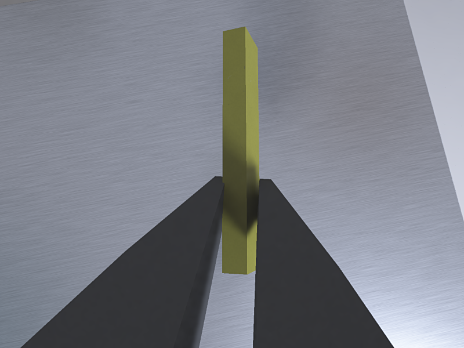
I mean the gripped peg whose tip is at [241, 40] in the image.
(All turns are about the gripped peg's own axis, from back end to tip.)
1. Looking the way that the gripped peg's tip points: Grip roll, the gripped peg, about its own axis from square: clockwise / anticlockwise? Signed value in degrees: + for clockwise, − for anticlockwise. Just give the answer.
-17
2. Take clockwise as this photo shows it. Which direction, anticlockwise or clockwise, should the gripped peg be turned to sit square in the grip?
Clockwise
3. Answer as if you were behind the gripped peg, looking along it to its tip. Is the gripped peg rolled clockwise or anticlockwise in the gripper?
Anticlockwise
